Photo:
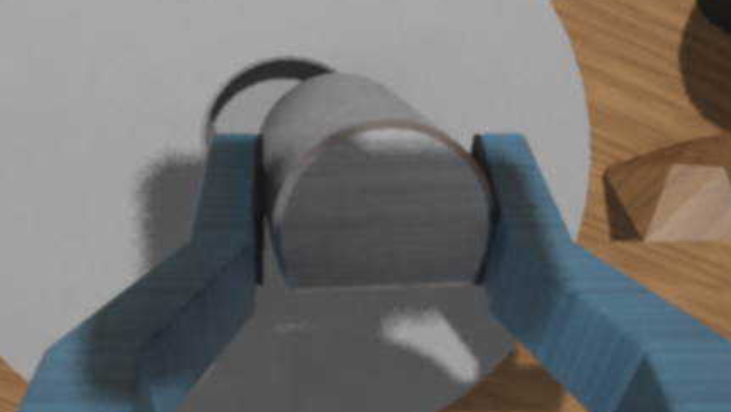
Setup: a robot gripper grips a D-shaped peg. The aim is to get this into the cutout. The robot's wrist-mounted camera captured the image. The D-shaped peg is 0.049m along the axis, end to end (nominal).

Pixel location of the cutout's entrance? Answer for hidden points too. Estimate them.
(287, 141)
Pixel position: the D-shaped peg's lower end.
(336, 153)
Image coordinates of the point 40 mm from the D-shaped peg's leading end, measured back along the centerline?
(374, 214)
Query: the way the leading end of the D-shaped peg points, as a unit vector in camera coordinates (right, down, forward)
[-0.09, -0.26, 0.96]
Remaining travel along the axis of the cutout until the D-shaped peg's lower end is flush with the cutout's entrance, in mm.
5 mm
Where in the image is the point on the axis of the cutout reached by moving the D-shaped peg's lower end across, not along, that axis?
(288, 150)
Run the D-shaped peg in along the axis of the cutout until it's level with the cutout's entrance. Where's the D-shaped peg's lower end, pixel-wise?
(334, 144)
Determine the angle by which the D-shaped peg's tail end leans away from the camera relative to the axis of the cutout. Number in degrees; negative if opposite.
-6.0
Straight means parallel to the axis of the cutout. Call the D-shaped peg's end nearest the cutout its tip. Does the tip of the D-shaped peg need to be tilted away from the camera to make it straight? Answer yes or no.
no
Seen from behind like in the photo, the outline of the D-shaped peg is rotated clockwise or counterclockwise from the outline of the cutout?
counterclockwise
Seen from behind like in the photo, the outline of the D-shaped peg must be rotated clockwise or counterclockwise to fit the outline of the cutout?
clockwise
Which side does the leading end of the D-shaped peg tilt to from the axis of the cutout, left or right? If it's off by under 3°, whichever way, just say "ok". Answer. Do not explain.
left
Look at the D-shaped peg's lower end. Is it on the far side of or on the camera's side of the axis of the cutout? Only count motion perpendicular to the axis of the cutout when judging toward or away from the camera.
far side
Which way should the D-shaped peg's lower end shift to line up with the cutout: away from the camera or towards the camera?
towards
